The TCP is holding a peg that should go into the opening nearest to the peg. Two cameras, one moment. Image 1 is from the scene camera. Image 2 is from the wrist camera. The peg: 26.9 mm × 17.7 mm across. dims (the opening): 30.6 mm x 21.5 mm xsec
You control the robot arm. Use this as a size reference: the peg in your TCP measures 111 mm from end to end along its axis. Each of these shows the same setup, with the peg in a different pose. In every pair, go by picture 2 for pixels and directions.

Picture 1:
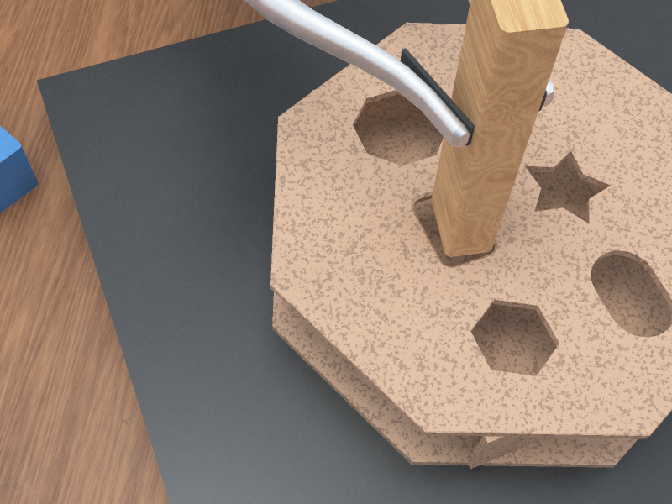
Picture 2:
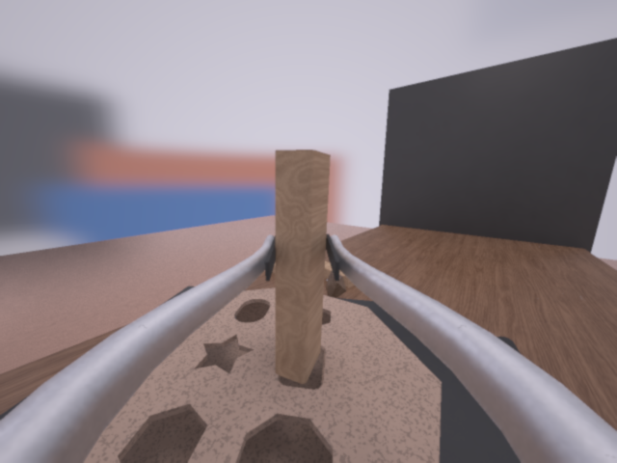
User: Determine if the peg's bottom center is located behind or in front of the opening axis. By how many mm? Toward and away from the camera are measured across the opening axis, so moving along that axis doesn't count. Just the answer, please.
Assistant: 1.0 mm behind
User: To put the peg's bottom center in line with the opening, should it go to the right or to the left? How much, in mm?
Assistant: 2.5 mm right
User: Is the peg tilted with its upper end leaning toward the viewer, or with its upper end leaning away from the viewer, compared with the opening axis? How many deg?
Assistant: 2 degrees toward
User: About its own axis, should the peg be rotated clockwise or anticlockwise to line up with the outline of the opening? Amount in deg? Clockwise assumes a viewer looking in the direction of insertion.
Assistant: 13 degrees anticlockwise
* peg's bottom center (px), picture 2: (299, 360)
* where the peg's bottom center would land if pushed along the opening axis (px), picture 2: (299, 361)

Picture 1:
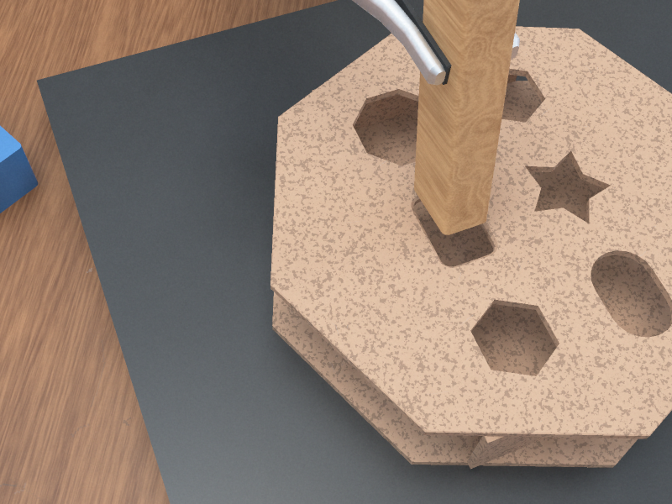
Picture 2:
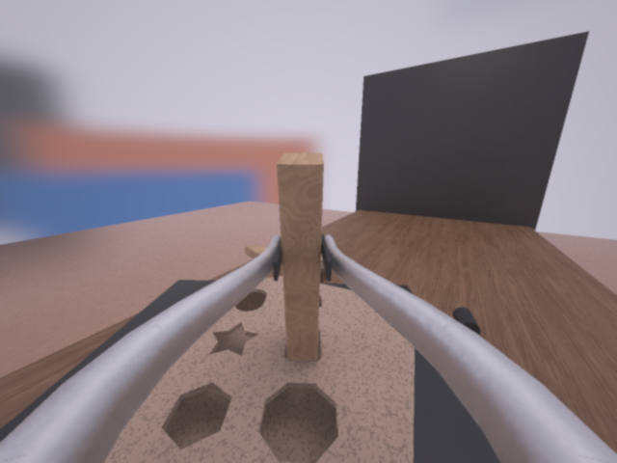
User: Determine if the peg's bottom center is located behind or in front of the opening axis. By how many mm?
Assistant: 6.0 mm in front
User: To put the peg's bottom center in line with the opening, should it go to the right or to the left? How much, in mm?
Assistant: 0.4 mm right
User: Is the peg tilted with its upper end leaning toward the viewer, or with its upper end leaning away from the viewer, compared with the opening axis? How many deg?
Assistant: 11 degrees toward
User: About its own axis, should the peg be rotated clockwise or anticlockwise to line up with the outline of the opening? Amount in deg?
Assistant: 0 degrees
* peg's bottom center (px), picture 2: (303, 340)
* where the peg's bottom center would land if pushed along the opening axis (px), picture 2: (303, 348)
